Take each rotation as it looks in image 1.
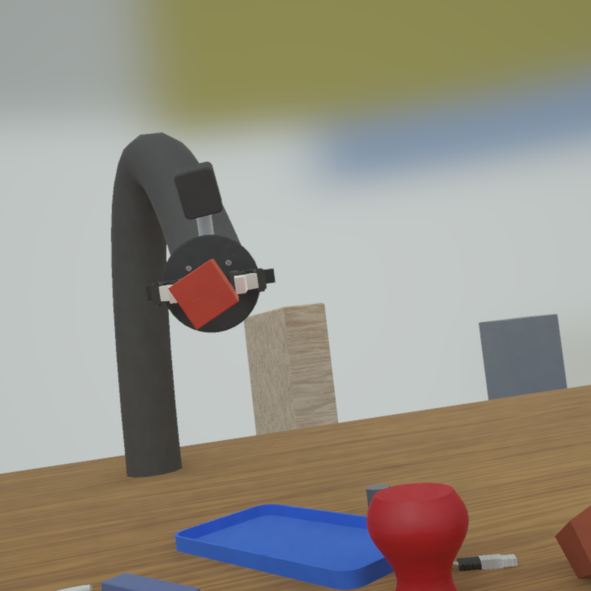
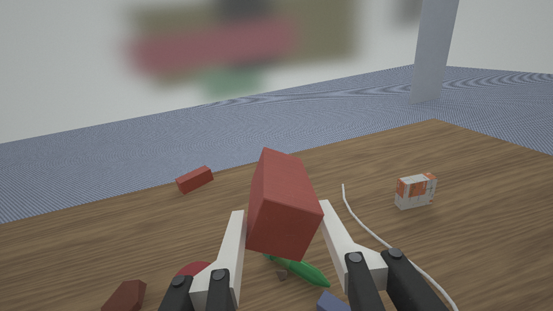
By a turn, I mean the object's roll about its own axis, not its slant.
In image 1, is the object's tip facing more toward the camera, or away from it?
toward

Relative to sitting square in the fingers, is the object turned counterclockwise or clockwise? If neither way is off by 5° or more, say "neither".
counterclockwise
